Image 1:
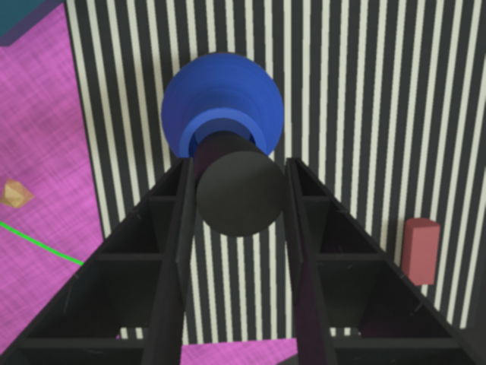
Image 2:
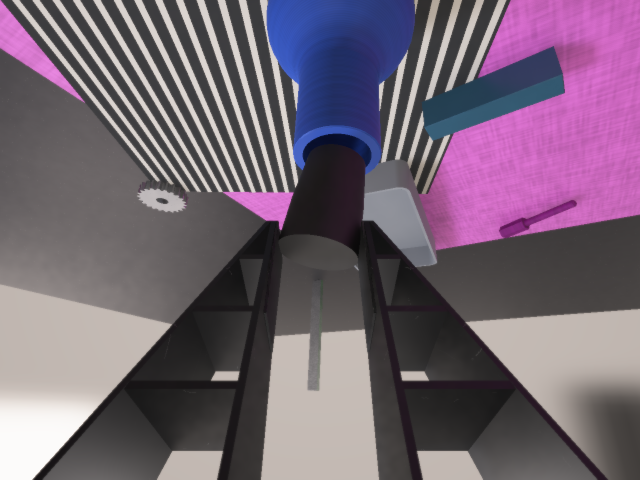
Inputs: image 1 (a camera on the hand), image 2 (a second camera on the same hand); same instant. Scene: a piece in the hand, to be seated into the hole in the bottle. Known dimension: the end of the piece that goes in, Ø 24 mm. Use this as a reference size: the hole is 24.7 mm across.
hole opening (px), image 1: [222, 151]
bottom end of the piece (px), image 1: [223, 158]
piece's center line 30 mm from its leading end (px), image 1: [239, 189]
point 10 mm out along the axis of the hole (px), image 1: [222, 159]
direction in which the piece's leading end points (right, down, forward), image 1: [-0.19, -0.34, 0.92]
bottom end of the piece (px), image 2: [336, 164]
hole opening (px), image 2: [336, 157]
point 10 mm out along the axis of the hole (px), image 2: [336, 180]
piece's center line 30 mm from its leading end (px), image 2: [320, 240]
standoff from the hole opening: 4.2 mm
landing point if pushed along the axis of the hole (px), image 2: [336, 154]
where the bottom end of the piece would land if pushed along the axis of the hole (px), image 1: [223, 155]

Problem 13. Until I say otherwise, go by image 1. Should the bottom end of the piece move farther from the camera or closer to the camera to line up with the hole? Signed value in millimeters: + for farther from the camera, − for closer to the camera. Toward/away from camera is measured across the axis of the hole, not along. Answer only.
-1.5

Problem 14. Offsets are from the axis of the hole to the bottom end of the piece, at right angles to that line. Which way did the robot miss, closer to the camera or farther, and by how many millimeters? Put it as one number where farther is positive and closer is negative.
+1.5 mm

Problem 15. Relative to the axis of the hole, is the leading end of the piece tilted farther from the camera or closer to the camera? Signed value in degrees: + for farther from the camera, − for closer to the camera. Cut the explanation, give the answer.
-1.1

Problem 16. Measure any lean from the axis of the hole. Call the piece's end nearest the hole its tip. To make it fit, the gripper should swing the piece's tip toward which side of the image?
Right

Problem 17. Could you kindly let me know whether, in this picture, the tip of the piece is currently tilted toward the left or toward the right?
The tip is tilted toward the left.
